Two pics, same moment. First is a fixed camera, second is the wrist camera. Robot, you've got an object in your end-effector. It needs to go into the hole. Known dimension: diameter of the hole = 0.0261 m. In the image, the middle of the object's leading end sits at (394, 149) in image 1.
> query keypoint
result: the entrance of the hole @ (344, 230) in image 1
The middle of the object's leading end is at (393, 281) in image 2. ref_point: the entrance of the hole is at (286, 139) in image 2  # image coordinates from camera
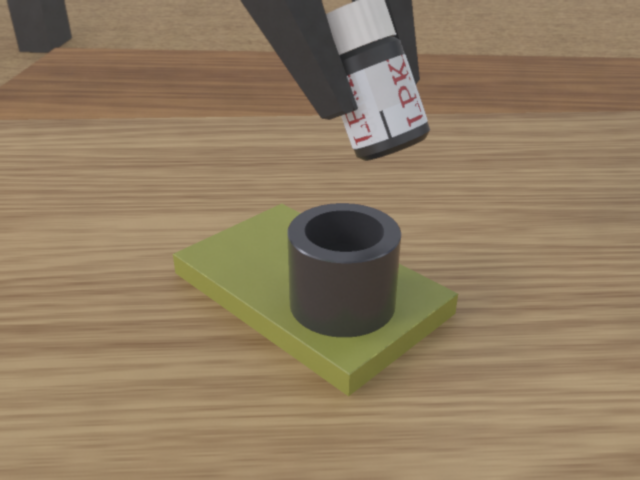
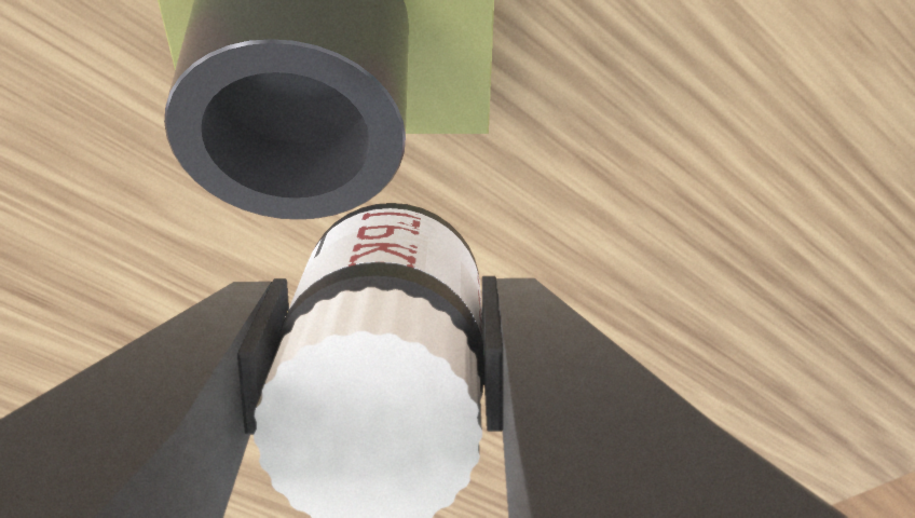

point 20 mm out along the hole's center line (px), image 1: (345, 175)
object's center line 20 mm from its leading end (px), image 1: (373, 88)
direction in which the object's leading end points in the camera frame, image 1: [0.35, 0.92, 0.19]
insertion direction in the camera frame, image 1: [0.00, 0.84, 0.53]
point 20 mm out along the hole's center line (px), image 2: (272, 232)
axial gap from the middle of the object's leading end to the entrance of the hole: 24.9 mm
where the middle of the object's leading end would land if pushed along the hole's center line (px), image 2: (398, 162)
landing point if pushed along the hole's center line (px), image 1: (390, 216)
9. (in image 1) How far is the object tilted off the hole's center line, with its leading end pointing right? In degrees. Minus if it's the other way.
23
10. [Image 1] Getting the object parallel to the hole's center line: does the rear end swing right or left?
right
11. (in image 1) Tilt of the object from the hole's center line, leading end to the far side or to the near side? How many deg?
19° to the near side
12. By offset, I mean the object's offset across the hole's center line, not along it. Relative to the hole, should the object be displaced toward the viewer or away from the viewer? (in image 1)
Toward the viewer
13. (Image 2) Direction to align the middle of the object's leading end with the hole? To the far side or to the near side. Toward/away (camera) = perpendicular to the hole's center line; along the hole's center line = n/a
near side
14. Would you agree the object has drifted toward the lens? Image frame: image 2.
No
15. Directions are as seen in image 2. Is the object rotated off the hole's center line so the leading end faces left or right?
right
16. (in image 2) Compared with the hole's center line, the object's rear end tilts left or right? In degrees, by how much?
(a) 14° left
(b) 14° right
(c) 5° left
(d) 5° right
c
